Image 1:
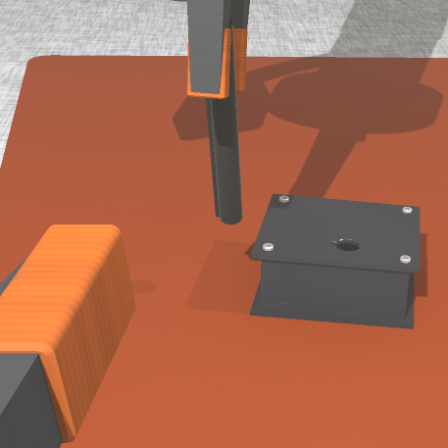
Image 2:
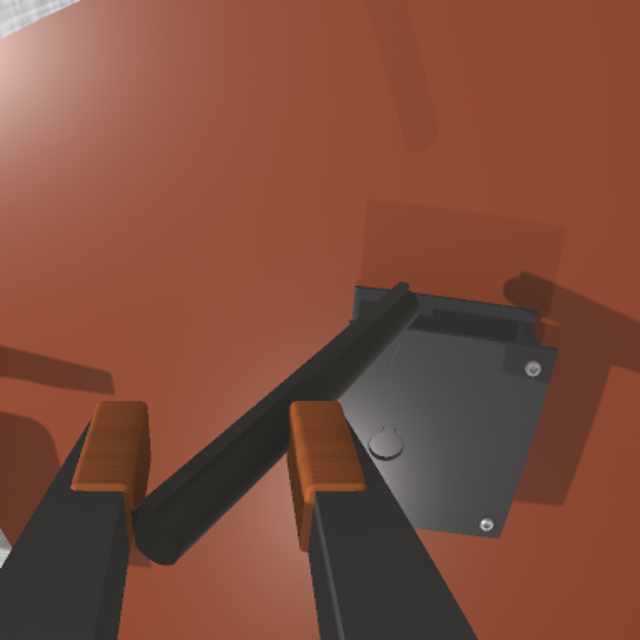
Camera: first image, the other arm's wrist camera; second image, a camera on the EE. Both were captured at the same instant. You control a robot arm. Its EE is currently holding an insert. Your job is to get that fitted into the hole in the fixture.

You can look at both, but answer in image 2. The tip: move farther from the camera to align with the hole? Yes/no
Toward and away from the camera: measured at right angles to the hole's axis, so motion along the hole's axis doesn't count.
yes

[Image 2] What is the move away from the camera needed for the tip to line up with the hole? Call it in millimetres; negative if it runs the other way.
44.1
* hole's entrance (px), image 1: (348, 244)
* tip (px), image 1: (231, 216)
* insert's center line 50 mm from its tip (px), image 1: (224, 113)
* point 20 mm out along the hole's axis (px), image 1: (351, 197)
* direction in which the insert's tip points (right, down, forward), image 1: [-0.11, 0.67, 0.73]
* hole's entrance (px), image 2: (386, 446)
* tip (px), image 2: (402, 305)
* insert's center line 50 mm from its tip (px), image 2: (295, 406)
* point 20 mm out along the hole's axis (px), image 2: (383, 492)
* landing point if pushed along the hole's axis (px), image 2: (401, 291)
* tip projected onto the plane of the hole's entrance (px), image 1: (231, 236)

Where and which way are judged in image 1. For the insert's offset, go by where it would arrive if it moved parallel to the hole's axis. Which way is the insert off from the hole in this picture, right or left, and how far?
Left, 44.1 mm

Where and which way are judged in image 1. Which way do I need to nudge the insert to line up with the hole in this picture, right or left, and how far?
Right, 44.1 mm
